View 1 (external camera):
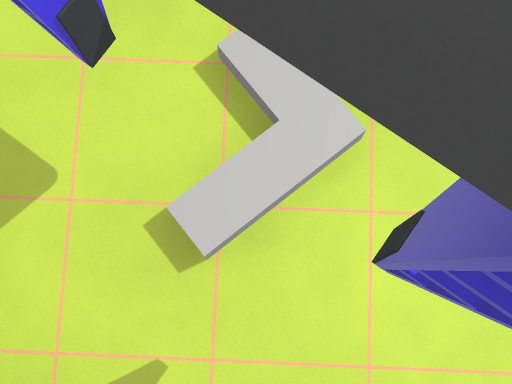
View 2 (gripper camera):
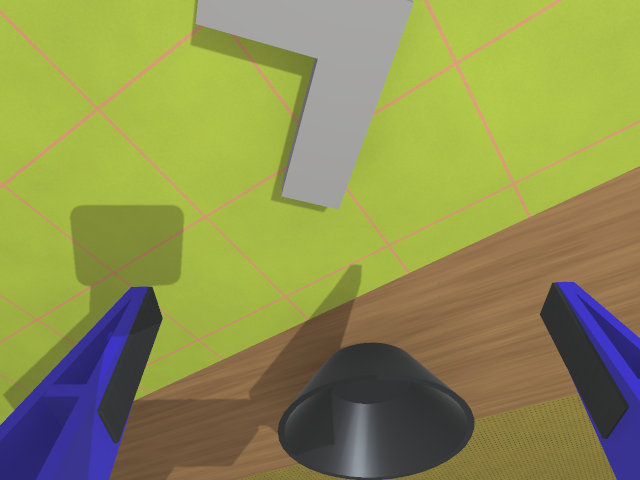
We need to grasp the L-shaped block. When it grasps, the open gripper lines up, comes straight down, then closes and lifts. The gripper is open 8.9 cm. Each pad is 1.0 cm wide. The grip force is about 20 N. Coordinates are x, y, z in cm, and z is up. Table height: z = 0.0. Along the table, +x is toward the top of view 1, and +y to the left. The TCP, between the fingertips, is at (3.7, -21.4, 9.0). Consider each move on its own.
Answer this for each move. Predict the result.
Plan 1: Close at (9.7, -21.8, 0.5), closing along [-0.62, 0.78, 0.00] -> It's held firmly, and lifts cleanly.
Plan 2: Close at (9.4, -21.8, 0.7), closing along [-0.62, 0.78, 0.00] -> It's held firmly, and lifts cleanly.
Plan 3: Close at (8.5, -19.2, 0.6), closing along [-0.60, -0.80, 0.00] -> A finger hits the L-shaped block on the way in.
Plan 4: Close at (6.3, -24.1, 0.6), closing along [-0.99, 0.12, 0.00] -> It slips out as the fingers close.
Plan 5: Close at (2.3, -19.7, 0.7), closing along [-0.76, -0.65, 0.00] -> It's held firmly, and lifts cleanly.
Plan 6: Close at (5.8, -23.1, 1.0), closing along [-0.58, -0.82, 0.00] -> It's held firmly, and lifts cleanly.
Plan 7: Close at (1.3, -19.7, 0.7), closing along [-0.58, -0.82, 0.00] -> It slips out as the fingers close.
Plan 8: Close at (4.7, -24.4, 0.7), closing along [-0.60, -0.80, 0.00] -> It's held firmly, and lifts cleanly.
